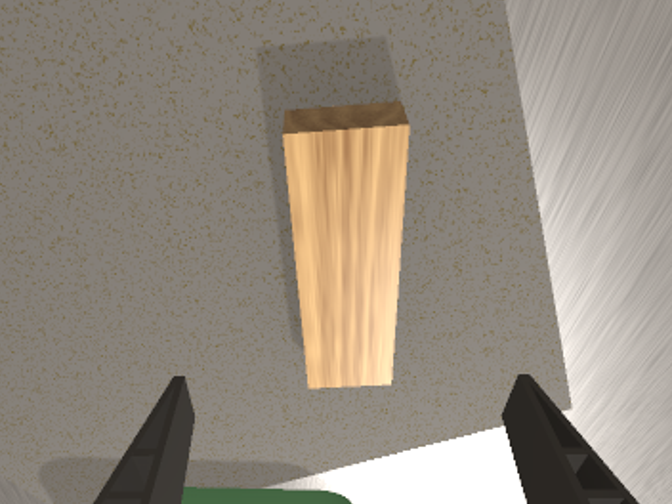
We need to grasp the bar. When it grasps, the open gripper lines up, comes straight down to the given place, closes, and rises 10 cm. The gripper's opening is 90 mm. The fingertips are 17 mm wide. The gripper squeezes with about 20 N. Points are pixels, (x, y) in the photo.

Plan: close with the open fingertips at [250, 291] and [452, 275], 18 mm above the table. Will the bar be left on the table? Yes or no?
No
